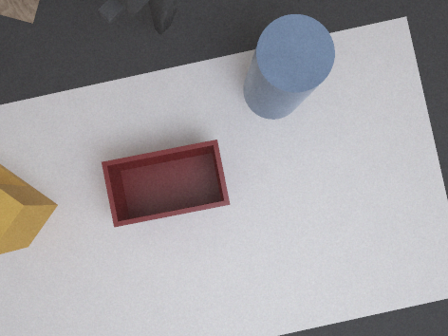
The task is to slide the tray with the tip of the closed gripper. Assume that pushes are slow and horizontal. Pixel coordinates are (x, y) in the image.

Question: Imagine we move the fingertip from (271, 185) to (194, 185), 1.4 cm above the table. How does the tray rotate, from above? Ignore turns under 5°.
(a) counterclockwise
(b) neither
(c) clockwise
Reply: b
